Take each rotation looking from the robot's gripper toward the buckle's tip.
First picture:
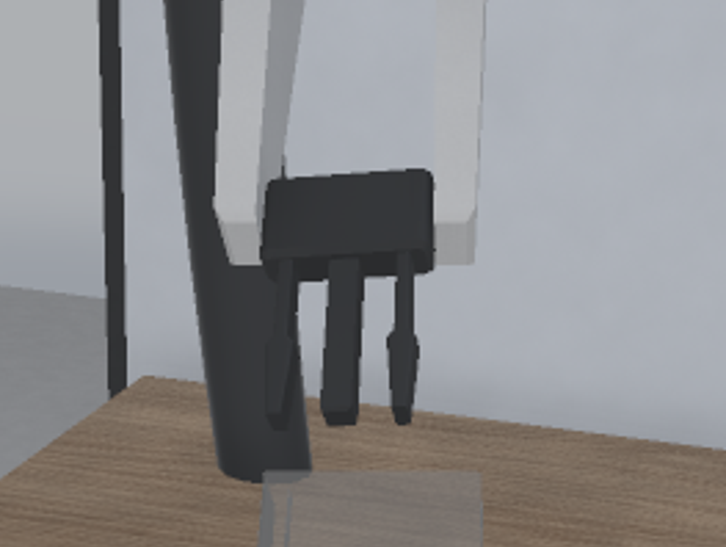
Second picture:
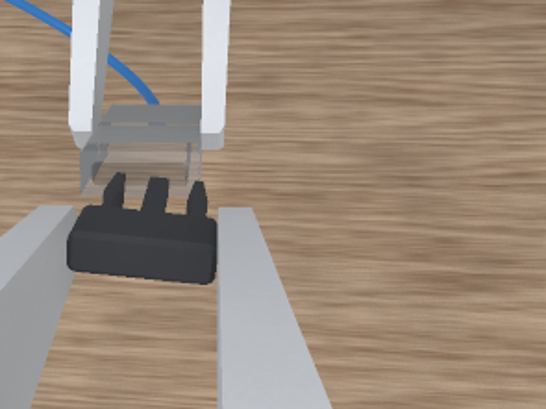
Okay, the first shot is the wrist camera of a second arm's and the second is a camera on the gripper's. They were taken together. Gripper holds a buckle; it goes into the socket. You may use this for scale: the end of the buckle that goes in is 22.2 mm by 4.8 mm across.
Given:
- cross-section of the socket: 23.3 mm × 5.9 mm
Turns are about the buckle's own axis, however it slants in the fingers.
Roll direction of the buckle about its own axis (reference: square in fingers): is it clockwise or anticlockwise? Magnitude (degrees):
6° clockwise
